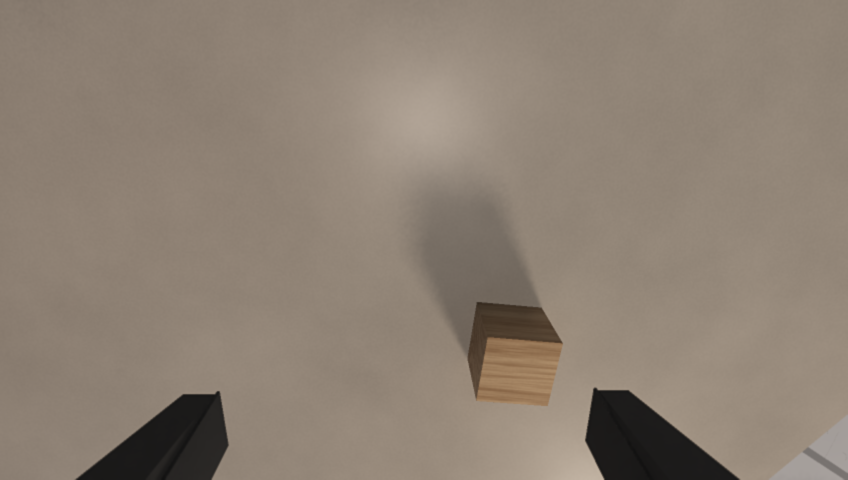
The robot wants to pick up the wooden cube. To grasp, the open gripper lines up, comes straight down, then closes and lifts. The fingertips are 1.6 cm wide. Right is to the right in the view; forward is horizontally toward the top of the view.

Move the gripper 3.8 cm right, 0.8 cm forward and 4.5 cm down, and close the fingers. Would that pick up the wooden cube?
Yes.

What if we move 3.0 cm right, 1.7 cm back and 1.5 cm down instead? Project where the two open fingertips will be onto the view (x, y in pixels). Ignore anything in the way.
(362, 427) and (664, 423)

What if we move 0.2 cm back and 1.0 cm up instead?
(207, 460) and (604, 454)

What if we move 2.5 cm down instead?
(258, 358) and (557, 356)

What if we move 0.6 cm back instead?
(228, 440) and (585, 435)
